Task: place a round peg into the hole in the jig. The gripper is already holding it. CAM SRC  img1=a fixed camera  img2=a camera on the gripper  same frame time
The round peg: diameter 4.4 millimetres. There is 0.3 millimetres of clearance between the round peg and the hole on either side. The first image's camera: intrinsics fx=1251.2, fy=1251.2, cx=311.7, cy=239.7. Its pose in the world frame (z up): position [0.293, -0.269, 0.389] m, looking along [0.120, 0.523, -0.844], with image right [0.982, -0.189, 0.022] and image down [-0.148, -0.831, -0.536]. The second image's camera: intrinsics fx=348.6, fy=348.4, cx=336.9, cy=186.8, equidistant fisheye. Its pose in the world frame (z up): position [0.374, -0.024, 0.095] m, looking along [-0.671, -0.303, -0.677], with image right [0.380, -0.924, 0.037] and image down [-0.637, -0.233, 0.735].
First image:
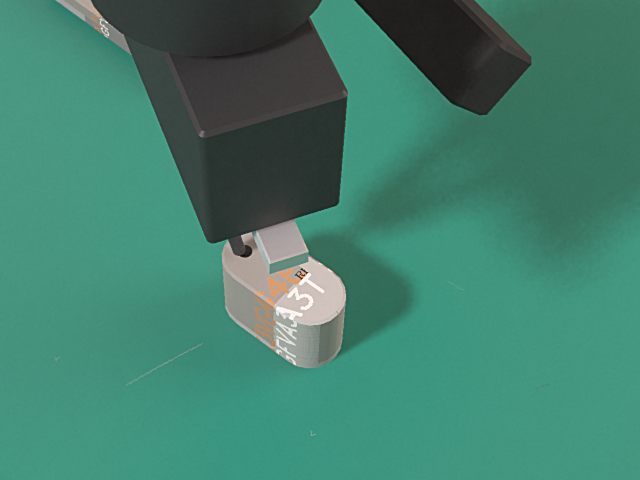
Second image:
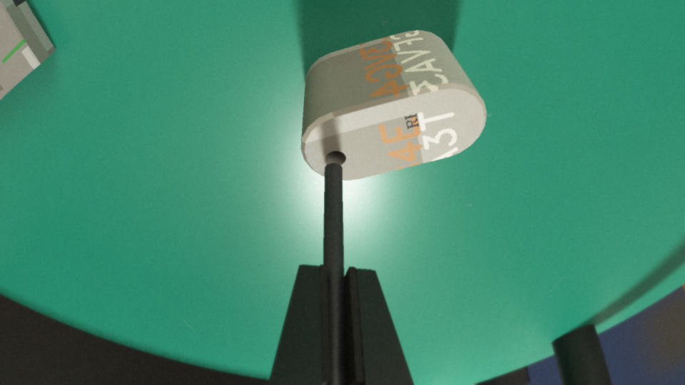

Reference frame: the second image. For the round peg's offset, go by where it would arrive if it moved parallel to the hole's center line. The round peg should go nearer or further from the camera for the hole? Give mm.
Nearer, 1.8 mm.

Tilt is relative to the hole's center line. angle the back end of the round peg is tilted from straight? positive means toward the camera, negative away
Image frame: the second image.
-9°

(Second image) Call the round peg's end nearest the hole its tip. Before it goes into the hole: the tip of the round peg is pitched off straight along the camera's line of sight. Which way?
Toward the lens

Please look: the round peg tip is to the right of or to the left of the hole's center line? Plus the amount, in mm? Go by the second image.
Left, 0.7 mm

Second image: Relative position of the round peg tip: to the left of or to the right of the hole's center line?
Left

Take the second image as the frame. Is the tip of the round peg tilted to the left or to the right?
The tip is tilted to the right.
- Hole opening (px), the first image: [244, 251]
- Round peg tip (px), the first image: [239, 250]
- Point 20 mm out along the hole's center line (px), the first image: [243, 218]
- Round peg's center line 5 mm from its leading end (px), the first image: [236, 242]
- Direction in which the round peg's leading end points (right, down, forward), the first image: [0.13, 0.48, 0.87]
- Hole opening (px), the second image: [335, 158]
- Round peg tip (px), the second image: [333, 168]
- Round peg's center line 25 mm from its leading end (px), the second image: [333, 264]
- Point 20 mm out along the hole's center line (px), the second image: [339, 223]
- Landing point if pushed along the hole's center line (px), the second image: [333, 164]
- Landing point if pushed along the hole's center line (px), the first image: [239, 252]
